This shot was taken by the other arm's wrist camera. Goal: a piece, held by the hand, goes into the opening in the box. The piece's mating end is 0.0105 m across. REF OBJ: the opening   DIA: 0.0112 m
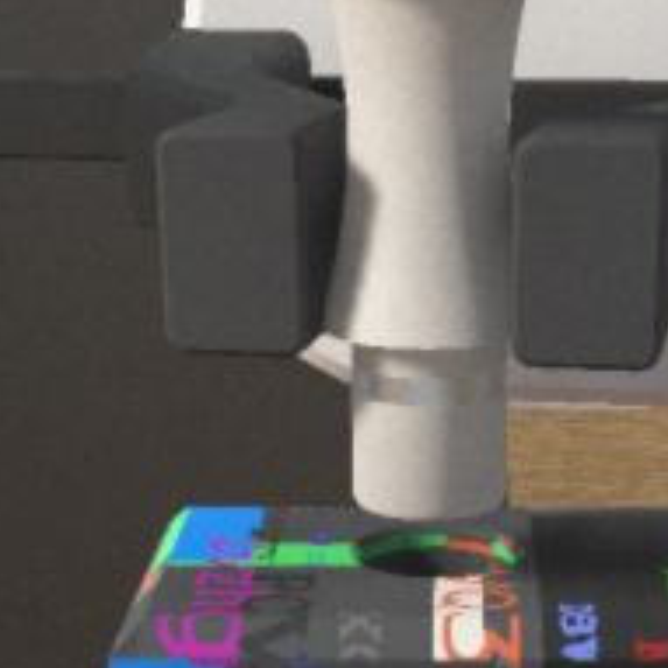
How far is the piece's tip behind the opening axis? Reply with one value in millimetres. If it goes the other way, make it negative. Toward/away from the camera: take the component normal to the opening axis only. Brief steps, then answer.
Tip at [430, 498], opening at [436, 549]
Gap along the axis ≈ 5.2 mm
Pushed straight in, it lands at [430, 570]
Its miss has a component of 20.6 px toward the viewer
Scale that way ≈ 4.47 px/mm
Offset = 20.6 / 4.47 = 4.6 mm
=> -4.6

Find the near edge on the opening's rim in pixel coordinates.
[436, 575]

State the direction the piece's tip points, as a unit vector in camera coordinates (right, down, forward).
[0.00, 0.92, 0.39]

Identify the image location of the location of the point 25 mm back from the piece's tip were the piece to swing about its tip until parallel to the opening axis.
[428, 118]

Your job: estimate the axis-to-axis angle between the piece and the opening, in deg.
0°
